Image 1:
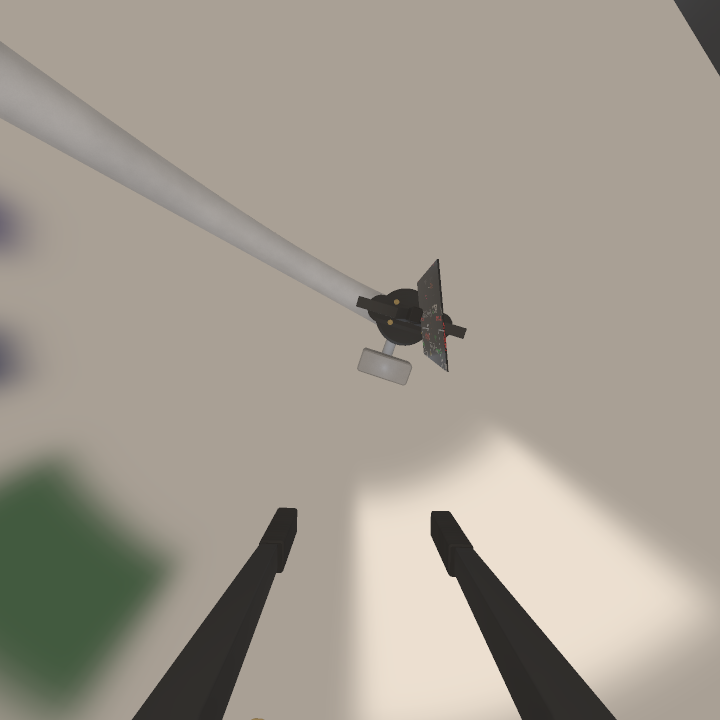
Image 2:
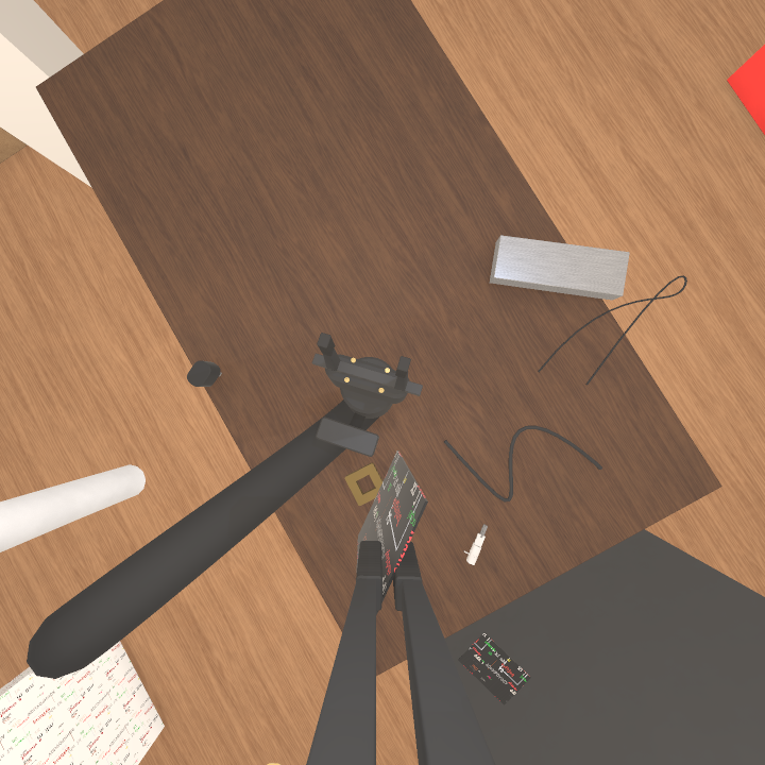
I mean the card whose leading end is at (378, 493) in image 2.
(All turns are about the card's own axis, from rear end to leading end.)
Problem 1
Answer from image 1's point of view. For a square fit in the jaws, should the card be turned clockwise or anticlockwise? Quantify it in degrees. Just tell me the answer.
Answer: Clockwise, 24°

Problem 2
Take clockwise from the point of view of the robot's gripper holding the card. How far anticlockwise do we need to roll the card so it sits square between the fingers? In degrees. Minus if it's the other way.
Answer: 24

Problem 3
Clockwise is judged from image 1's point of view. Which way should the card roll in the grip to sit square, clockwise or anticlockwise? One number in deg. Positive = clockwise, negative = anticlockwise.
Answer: 24

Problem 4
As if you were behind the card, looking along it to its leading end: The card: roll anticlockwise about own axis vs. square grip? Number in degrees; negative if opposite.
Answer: -24
